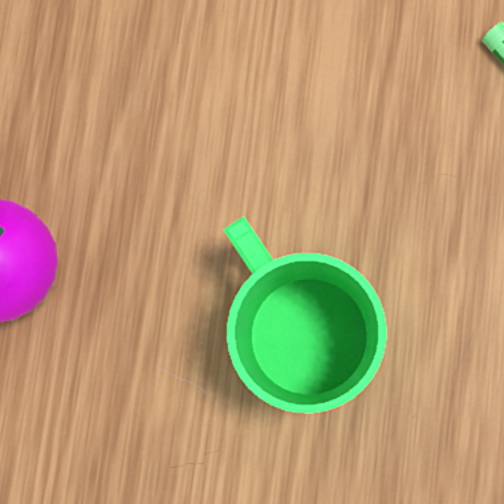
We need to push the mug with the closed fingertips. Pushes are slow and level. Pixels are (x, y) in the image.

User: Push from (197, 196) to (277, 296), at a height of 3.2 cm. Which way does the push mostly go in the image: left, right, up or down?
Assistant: down

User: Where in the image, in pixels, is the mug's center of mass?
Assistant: (301, 324)

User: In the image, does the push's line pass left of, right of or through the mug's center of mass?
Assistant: Through it

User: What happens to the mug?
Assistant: It slides along with almost no turn.
